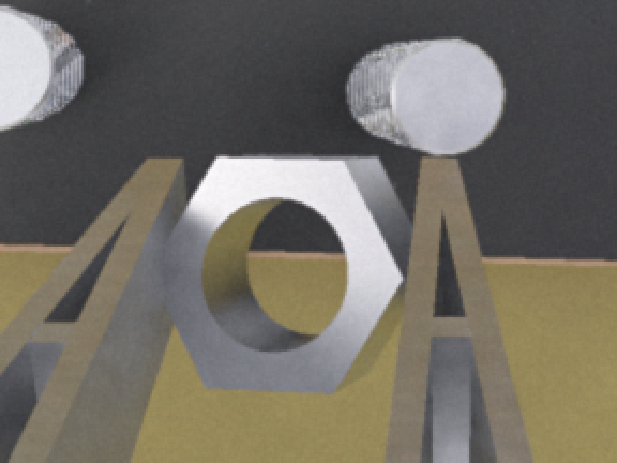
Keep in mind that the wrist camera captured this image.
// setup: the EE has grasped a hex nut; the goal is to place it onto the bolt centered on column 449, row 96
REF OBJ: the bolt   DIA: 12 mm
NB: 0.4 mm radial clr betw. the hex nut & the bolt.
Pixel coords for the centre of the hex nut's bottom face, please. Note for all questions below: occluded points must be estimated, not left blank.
[314, 262]

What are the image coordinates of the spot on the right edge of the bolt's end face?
[505, 96]

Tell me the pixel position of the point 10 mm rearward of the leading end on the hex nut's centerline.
[275, 274]

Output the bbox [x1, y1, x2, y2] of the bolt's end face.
[391, 39, 505, 154]

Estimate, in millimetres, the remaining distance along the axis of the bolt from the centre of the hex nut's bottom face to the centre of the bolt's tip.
Hard to tell when looking along the axis: about 0 to 14 mm. A side view would help.

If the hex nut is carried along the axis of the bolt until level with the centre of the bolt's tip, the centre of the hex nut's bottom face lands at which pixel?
[307, 251]

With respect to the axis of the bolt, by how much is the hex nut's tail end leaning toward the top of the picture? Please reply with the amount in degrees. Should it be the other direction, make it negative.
2

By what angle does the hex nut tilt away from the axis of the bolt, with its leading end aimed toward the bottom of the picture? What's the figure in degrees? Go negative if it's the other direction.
2

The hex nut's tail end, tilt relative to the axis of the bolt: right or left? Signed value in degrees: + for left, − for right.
24

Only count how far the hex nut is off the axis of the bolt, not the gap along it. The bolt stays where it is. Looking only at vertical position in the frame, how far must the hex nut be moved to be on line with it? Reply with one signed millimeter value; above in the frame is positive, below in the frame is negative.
+14.8 mm

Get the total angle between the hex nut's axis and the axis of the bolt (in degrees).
24°
